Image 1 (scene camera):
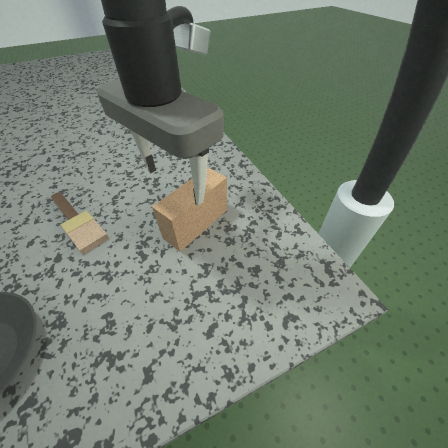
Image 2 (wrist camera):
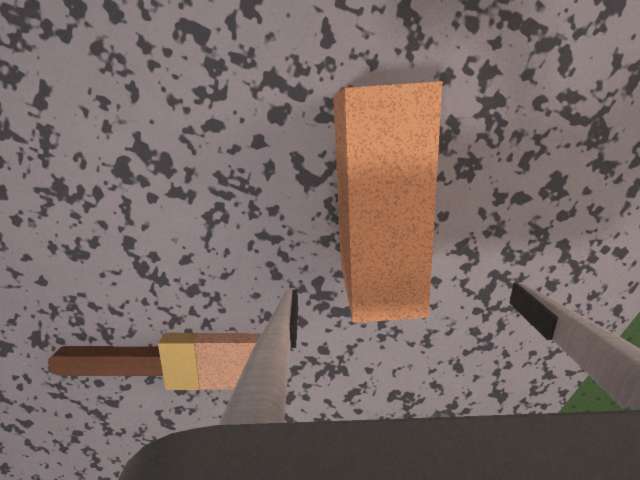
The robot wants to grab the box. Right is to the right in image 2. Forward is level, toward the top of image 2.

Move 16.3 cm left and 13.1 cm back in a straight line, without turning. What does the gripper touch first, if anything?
Nothing
